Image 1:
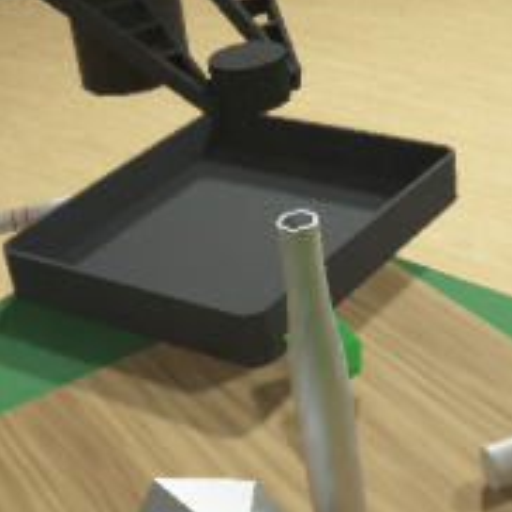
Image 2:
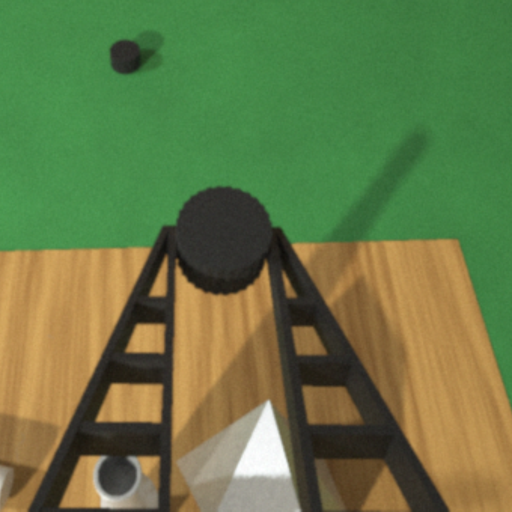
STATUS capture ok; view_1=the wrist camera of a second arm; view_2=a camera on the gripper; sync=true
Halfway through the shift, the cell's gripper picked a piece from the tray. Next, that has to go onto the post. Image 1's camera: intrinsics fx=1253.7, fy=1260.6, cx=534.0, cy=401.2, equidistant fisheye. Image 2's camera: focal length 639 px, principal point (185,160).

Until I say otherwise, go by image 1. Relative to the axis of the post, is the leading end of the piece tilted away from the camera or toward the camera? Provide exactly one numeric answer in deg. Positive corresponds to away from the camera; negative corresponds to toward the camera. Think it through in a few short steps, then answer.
Leading end at (252,100)
10 mm back along its center line: (247,60)
If it were straight, that would be at (247,60)
The difference has a component of 0.0 px away from the camera
At about 1.48 px/mm, that's 0.0 / 1.48 = 0.0 mm
Its top leans asin(0.0 / 10) = 0° that way
Answer: 0
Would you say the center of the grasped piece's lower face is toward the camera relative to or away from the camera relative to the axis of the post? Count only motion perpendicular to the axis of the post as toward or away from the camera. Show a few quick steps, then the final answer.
Leading end at (252,100), post at (297,220)
Gap along the axis ≈ 52.5 mm
Pushed straight on, it lands at (280,295)
Its miss has a component of 71.3 px toward the camera
Scale that way ≈ 1.83 px/mm
Offset = 71.3 / 1.83 = 39.0 mm
Answer: toward
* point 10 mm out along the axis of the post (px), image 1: (293,188)
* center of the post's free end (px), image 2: (117,474)
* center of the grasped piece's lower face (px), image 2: (220,253)
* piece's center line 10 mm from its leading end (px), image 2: (223,229)
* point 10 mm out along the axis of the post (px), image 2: (114,466)
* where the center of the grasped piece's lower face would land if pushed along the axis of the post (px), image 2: (209,341)
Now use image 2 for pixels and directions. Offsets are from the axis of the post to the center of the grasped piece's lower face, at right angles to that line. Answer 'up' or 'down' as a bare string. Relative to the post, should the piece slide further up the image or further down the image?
down
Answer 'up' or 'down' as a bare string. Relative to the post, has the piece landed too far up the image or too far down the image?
up
